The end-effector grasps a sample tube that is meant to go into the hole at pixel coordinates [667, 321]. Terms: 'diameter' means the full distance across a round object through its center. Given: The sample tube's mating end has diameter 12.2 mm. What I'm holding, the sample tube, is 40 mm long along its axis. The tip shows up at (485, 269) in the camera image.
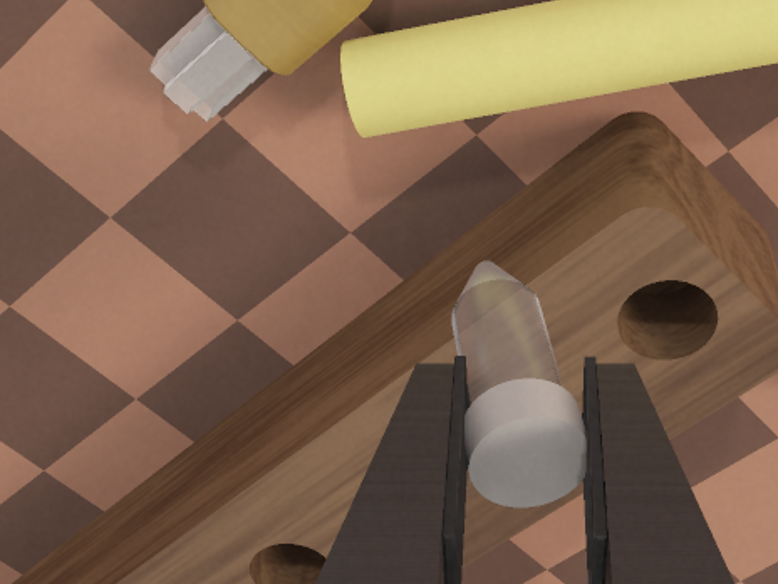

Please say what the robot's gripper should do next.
Swing the sample tube's rear end 9 deg left, pivoting on its tip. Move the sample tube 26.2 mm right and 18.4 mm away from the camera. Then push it straight in.
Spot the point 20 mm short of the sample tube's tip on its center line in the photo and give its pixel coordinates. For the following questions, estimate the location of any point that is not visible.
(506, 358)
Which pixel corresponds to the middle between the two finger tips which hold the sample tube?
(525, 399)
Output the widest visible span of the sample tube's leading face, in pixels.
22
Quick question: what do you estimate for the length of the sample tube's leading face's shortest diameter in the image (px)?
17
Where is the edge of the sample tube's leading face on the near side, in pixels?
(484, 261)
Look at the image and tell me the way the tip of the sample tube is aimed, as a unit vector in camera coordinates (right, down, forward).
[-0.13, -0.62, 0.77]
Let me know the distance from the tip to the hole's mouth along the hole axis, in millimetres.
9.7
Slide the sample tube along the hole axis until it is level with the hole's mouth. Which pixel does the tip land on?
(487, 231)
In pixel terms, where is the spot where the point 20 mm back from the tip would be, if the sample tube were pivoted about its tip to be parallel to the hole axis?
(482, 359)
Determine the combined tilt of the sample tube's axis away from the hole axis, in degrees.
9
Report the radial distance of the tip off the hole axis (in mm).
32.1
